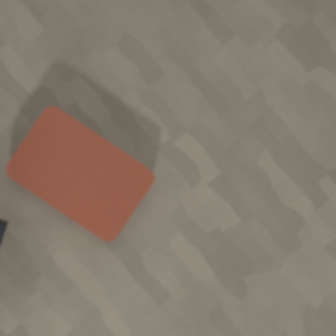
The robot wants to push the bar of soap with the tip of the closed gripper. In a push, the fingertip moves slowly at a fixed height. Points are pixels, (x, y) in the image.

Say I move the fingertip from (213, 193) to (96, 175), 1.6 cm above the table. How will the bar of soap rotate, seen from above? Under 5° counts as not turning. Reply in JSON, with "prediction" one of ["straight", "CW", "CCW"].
{"prediction": "straight"}
